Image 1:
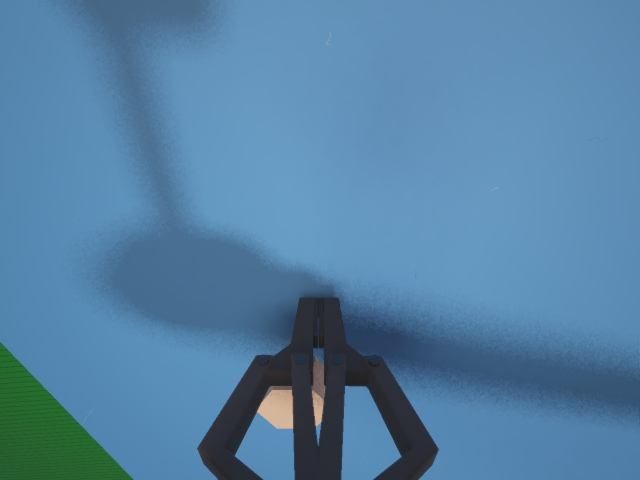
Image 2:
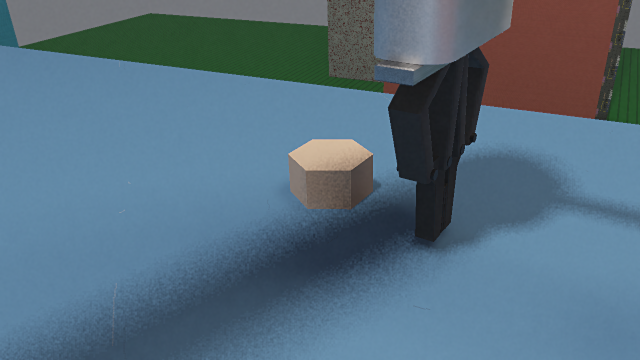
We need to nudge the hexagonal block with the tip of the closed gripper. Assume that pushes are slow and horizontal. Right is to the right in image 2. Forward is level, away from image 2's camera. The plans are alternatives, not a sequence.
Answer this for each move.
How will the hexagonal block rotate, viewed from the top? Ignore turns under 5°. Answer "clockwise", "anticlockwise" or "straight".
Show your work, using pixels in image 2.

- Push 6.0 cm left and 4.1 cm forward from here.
Center of mass: [330, 172]
Path: [433, 228] to [308, 191]
Looking along the push, its line passes 1.4 cm left of the center of mass.
Pushing on the left turns it clockwise.
Answer: clockwise

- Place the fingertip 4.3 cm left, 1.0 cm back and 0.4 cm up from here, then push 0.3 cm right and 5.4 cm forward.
Center of mass: [330, 172]
Path: [344, 234] to [345, 181]
Looking along the push, its line passes 0.8 cm right of the center of mass.
Pushing on the right turns it counterclockwise.
Answer: anticlockwise

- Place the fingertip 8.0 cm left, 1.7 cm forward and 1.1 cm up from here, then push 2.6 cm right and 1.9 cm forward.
Center of mass: [330, 172]
Path: [266, 197] to [319, 178]
Looking along the push, its line passes 0.8 cm right of the center of mass.
Pushing on the right turns it counterclockwise.
Answer: anticlockwise

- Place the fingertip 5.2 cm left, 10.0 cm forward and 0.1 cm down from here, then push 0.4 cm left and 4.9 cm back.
Center of mass: [330, 172]
Path: [323, 148] to [317, 184]
Looking along the push, its line passes 0.8 cm right of the center of mass.
Pushing on the right turns it counterclockwise.
Answer: anticlockwise

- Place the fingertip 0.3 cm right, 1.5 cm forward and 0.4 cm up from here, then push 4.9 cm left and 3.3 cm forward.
Center of mass: [330, 172]
Path: [435, 205] to [334, 177]
The line of the push goes through the center of mass.
That leaves almost no lever to turn it.
Answer: straight

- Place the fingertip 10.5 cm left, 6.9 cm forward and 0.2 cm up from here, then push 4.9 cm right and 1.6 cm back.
Center of mass: [330, 172]
Path: [233, 168] to [315, 178]
Looking along the push, its line passes 0.1 cm left of the center of mass.
That leaves almost no lever to turn it.
Answer: straight
